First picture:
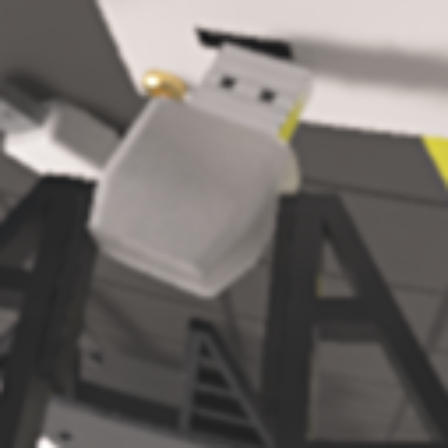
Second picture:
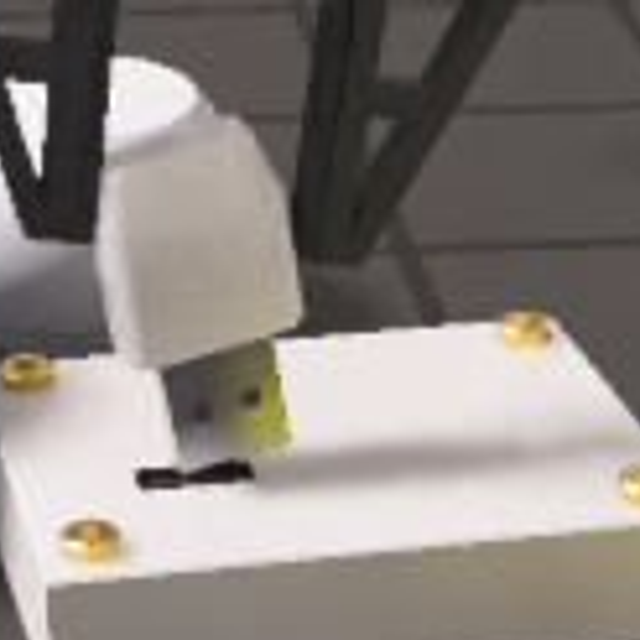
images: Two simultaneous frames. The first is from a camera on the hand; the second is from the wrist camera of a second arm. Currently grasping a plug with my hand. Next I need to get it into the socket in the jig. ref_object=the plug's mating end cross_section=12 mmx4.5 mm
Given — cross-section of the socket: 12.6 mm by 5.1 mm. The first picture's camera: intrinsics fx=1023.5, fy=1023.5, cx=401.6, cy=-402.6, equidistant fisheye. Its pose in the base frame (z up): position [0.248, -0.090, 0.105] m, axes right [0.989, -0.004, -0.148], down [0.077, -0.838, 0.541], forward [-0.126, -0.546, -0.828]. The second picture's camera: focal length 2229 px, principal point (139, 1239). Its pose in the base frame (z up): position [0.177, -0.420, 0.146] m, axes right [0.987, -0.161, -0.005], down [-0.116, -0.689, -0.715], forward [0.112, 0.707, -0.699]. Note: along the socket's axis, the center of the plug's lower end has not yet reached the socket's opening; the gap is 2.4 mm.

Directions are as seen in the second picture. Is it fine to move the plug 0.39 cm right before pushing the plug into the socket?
Not yet. That move goes the wrong way. Swing the plug's back end 12° right and 4° toward the camera, pivoting on its tip. Move the plug 0.39 cm left. Then guide it straight in.
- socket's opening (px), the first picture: (243, 44)
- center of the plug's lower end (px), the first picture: (269, 66)
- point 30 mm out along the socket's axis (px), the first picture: (180, 258)
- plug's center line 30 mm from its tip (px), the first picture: (152, 258)
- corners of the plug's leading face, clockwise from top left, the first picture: (224, 41), (312, 69), (315, 90), (229, 63)
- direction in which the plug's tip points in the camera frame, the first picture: [0.34, -0.42, 0.84]
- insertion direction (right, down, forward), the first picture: [0.15, -0.54, 0.83]
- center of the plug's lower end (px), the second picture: (232, 452)
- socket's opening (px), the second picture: (194, 475)
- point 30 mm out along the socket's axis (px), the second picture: (198, 174)
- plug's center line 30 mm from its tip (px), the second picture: (171, 148)
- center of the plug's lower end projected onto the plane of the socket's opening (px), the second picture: (231, 474)
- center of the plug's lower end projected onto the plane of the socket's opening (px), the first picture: (274, 50)

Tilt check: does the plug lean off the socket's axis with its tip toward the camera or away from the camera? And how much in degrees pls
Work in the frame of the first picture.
away, 3°

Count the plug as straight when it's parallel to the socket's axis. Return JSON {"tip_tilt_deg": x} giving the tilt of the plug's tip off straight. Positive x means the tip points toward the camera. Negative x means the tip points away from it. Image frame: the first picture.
{"tip_tilt_deg": -3}
